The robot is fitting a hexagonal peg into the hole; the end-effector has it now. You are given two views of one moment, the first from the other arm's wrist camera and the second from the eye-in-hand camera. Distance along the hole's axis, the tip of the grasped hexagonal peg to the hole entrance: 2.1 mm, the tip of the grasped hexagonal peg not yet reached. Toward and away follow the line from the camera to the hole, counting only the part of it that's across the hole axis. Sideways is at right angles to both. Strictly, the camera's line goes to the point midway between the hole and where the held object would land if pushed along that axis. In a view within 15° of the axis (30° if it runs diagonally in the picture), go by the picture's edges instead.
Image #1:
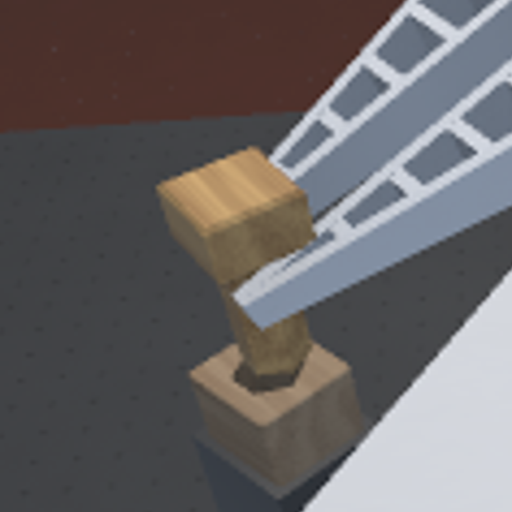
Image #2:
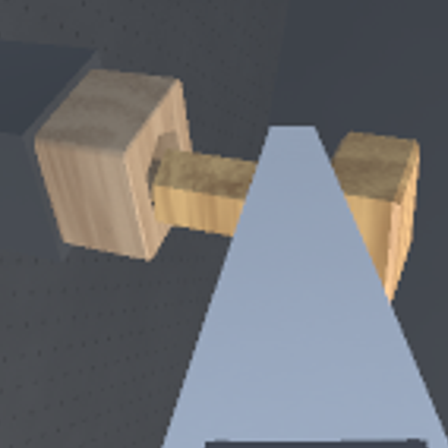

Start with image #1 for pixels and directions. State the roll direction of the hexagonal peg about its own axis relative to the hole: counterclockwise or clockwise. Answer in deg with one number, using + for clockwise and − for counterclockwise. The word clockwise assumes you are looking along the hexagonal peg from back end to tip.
11
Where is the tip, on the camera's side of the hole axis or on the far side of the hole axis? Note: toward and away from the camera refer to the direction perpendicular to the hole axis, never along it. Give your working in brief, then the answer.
Image #1: tip at (277, 353), hole at (269, 369)
Image #2: tip at (169, 185), hole at (165, 169)
Let g be the gap along the axis, d the offset away from image #1's camera, and s the offset to the right in image #1
s ≈ 2.5 mm
In image #1 it looks 2.9 mm out along the axis: 0.76 g + 0.64 d = 2.9
In image #2 it looks 2.6 mm across the axis (down is positive): 0.97 d + 0.24 s = 2.6
Solving: g = 2.1 mm, d = 2.1 mm
Final answer: Far side
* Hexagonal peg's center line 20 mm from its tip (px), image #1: (255, 277)
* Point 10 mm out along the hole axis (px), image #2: (216, 178)
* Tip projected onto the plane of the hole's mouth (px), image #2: (158, 183)
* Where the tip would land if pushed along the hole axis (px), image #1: (279, 360)
